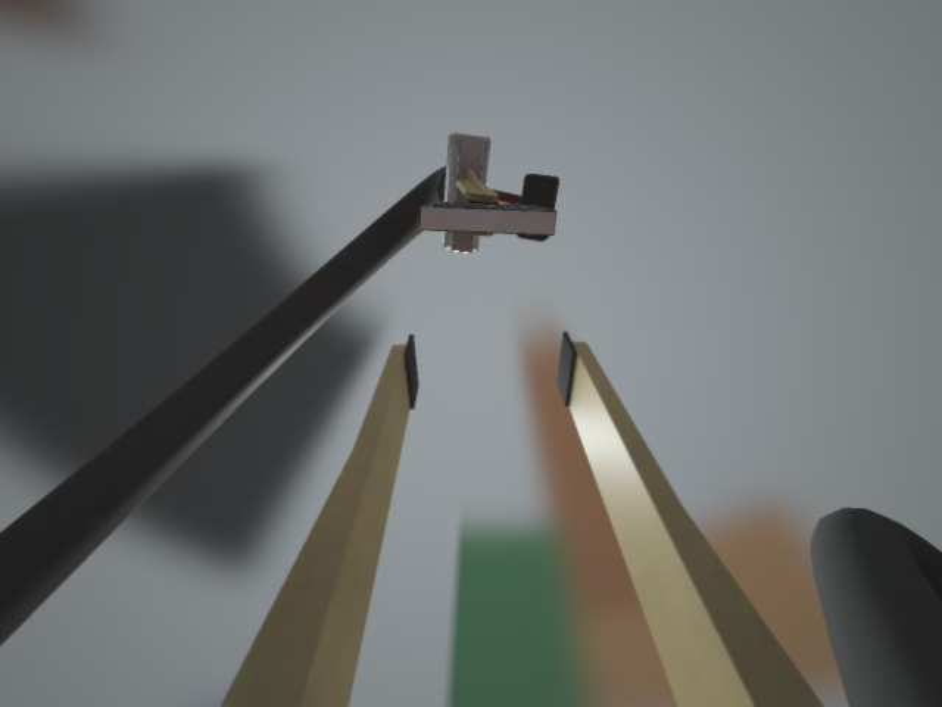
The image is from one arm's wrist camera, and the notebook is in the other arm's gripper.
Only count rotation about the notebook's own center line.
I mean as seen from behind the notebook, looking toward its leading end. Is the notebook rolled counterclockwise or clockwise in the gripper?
Clockwise

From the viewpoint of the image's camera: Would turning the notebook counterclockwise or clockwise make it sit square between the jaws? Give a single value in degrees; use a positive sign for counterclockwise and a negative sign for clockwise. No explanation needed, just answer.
-4

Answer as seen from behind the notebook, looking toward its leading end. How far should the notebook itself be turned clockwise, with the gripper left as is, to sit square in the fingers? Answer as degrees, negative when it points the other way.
-4

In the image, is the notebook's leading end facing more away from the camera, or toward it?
Toward
